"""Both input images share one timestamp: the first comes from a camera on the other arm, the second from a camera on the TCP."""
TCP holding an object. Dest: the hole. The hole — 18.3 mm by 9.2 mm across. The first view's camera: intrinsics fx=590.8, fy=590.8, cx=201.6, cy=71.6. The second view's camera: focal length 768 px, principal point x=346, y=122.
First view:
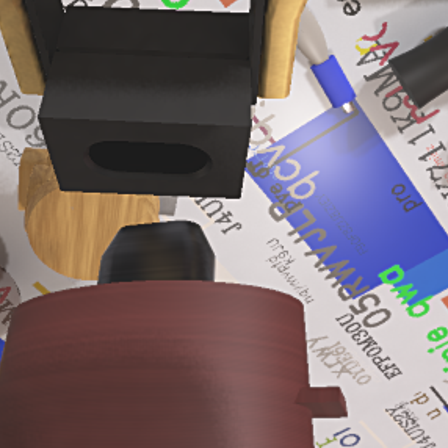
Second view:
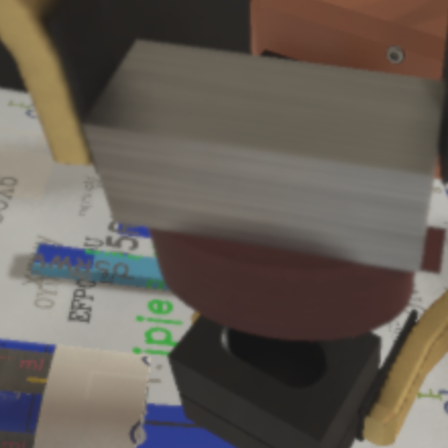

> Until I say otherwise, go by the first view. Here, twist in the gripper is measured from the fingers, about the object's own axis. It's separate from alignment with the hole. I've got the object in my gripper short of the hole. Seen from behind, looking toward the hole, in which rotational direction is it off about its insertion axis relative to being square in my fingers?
Clockwise
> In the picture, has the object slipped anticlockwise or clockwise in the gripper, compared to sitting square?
clockwise
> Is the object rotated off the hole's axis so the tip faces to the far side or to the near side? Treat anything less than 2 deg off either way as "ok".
ok
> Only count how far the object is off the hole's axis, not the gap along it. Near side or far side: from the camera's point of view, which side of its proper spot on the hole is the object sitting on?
Near side
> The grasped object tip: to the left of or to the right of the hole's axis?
right
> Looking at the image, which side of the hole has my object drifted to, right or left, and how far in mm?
Right, 2.7 mm
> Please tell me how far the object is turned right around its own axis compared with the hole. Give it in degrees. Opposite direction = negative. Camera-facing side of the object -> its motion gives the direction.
-17.9
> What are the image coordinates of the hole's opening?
x=147, y=161
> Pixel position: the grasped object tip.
x=159, y=231
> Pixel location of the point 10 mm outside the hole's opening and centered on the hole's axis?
x=141, y=222
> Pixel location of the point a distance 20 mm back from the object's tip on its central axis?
x=145, y=389
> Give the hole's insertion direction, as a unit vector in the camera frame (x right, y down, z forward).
[0.03, -0.76, 0.65]
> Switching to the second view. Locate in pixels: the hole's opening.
x=275, y=346
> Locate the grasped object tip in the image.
x=287, y=314
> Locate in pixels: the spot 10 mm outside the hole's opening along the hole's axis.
x=272, y=313
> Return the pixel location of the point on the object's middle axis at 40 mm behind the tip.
x=273, y=134
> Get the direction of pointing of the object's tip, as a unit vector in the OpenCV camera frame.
[-0.01, 0.72, 0.69]
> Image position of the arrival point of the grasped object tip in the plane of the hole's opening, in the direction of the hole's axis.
x=290, y=351
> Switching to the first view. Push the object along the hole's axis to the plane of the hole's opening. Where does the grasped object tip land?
x=165, y=160
